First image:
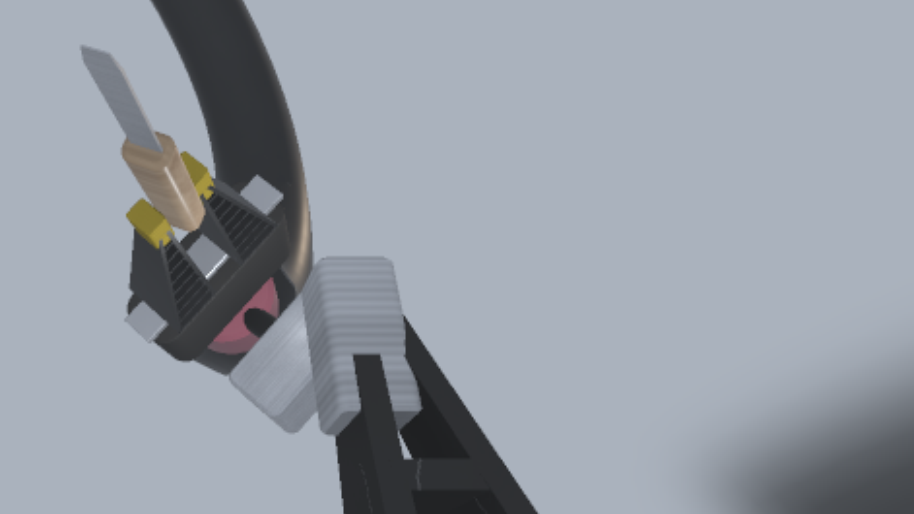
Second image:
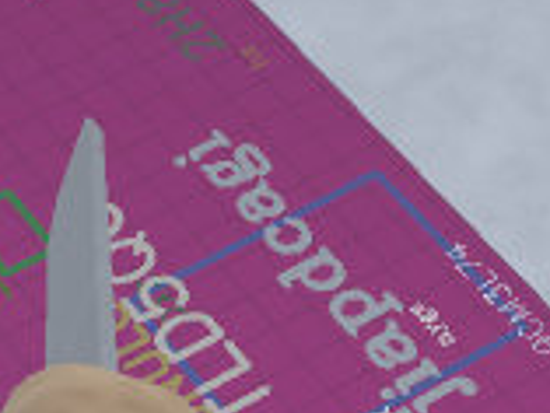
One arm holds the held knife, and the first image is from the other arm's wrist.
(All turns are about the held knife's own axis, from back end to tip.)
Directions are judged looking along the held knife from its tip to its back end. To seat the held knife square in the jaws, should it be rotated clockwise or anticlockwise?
Clockwise
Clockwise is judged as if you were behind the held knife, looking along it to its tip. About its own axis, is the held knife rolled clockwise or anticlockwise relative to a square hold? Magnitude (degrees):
20 deg clockwise
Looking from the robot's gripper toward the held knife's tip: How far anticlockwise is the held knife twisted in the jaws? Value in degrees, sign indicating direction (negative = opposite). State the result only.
-20
